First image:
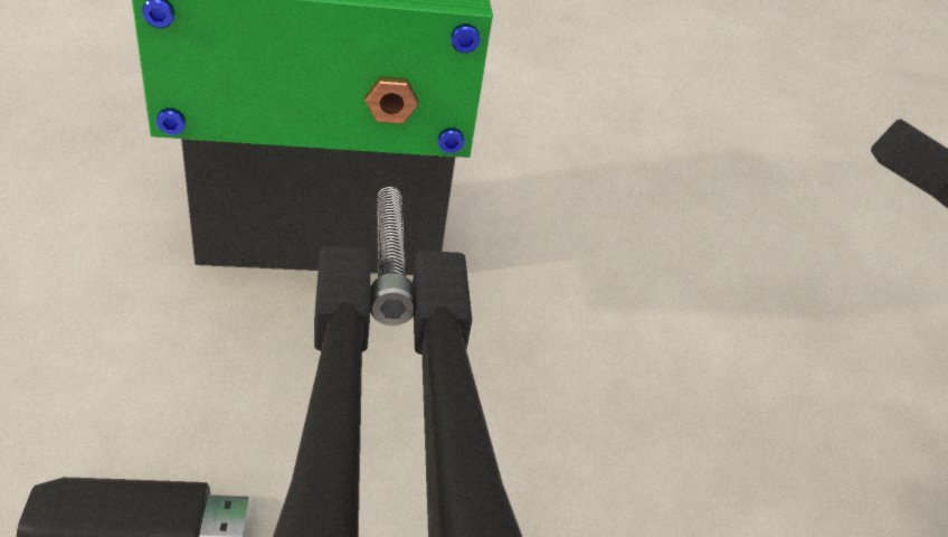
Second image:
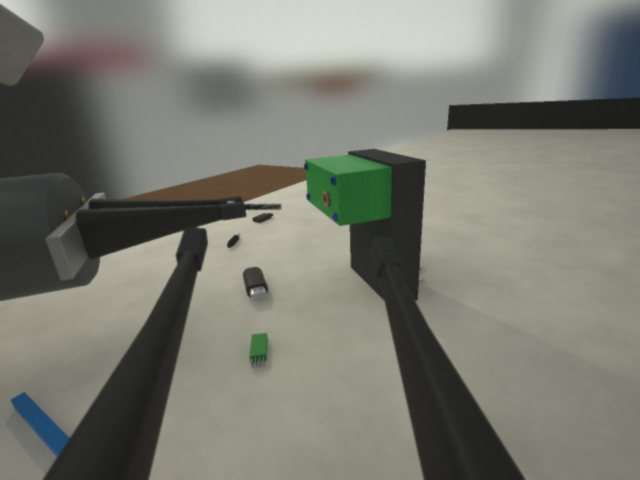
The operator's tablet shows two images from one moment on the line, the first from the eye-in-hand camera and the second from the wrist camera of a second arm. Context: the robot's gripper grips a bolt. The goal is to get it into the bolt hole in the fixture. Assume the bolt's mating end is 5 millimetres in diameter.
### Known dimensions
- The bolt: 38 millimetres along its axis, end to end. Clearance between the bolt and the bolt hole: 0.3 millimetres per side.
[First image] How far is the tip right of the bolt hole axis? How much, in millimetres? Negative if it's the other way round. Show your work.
Tip at (389, 196), bolt hole at (391, 103)
Gap along the axis ≈ 34.2 mm
Pushed straight in, it lands at (388, 107)
Its miss has a component of 3.3 px left
Scale that way ≈ 4.33 px/mm
Offset = 3.3 / 4.33 = 0.8 mm
=> -0.8
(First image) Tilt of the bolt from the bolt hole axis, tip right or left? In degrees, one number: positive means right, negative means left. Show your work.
Tip at (389, 196)
30 mm back along its center line: (392, 280)
If it were straight, that would be at (390, 300)
The difference has a component of 1.6 px right
At about 5.75 px/mm, that's 1.6 / 5.75 = 0.3 mm
Its tail end leans asin(0.3 / 30) = 1° that way, so its tip points left
=> -1
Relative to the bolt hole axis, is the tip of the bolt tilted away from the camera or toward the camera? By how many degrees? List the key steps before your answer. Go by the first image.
If it were straight, the bolt would be seen about 37° from end-on
It's seen about 29° from end-on
Its tail end leans 37 - 29 = 8° toward the camera, so its tip points away from the camera
=> Away, 8 deg
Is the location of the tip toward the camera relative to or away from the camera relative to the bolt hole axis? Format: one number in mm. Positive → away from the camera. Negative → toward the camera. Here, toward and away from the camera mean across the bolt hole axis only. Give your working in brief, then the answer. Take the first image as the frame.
The first image: tip at (389, 196), bolt hole at (391, 103)
The second image: tip at (281, 206), bolt hole at (325, 199)
Let g be the gap along the axis, d the offset away from the first image's camera, and s the offset to the right in the first image
s ≈ -0.8 mm
In the first image it looks 18.4 mm out along the axis: 0.52 g + 0.86 d = 18.4
In the second image it looks 32.8 mm out along the axis: 0.95 g + 0.06 d - 0.31 s = 32.8
Solving: g = 34.2 mm, d = 0.7 mm
=> 0.7
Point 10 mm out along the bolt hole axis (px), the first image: (392, 127)
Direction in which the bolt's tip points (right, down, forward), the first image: [-0.08, -0.56, 0.83]
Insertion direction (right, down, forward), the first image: [-0.07, -0.67, 0.74]
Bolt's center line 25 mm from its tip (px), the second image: (246, 206)
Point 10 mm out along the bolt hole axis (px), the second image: (312, 201)
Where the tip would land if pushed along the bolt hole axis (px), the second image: (324, 200)
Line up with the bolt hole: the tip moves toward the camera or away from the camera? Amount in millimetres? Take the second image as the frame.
Toward, 0.9 mm
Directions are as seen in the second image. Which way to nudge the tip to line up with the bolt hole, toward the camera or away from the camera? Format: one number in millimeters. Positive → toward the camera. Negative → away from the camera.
0.9
